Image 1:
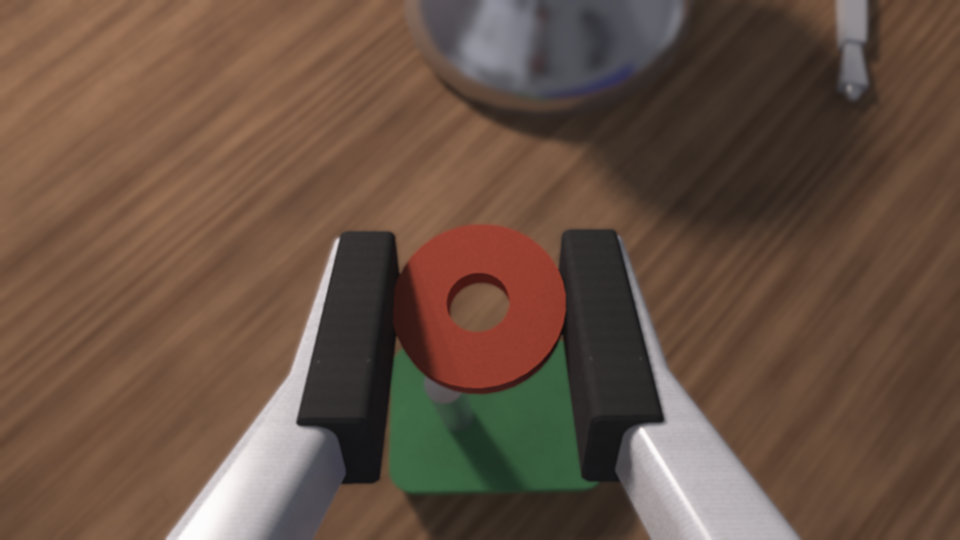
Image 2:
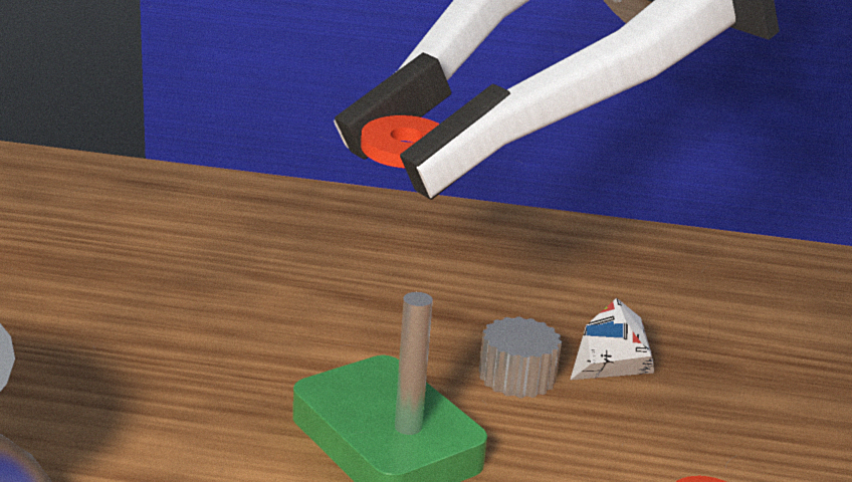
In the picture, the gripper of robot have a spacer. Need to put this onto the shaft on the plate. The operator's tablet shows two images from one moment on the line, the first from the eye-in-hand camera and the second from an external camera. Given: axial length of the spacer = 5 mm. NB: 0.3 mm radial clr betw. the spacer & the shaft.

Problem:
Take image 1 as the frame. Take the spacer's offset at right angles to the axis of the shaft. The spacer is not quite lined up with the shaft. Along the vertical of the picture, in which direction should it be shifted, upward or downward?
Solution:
Downward
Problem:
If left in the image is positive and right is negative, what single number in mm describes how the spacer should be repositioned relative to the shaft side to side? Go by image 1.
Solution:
+10.5 mm
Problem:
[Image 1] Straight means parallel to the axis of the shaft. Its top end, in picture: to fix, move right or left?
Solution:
right
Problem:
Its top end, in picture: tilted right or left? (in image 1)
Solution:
left
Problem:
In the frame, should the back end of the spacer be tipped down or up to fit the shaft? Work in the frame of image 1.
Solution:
down
